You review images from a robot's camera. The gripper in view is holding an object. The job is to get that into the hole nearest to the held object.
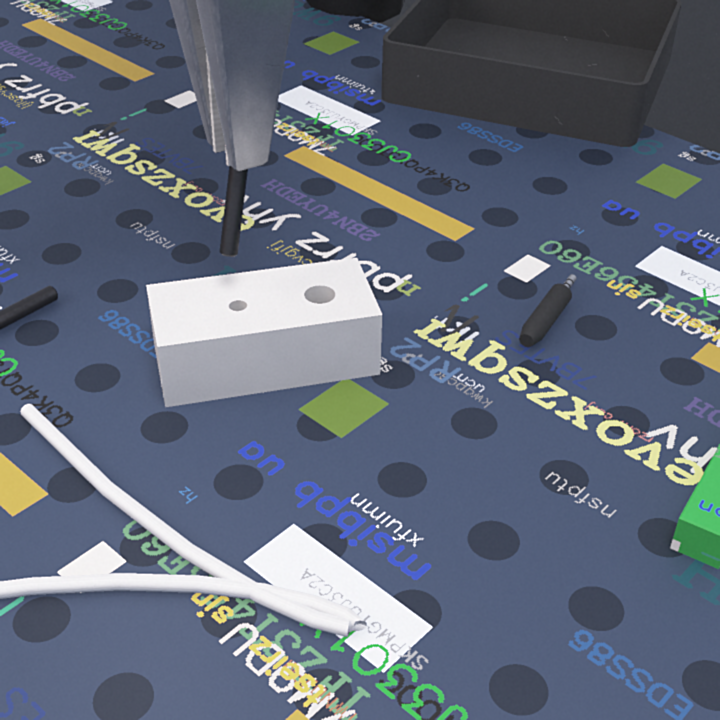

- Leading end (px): (228, 254)
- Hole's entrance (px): (237, 305)
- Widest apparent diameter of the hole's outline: 19 px
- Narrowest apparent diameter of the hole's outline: 11 px
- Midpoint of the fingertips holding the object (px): (237, 154)
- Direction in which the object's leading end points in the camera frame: [-0.16, 0.93, 0.35]
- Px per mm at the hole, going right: 2.6
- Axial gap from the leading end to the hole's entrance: 18.6 mm
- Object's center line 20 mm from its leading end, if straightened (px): (225, 209)
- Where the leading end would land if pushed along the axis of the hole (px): (231, 294)
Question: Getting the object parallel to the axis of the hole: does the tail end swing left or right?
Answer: Left
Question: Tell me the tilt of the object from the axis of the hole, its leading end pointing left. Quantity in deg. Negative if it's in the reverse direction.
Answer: 10
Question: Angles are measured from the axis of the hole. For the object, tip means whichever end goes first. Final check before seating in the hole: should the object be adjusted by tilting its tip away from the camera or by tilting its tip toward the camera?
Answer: It should be adjusted by tilting its tip 18° away from the camera.
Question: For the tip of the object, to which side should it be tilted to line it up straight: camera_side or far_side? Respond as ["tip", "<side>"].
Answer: ["tip", "far_side"]
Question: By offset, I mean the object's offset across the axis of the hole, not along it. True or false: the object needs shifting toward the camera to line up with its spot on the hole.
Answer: True
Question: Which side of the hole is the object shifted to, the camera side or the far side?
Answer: The far side, 7.8 mm.
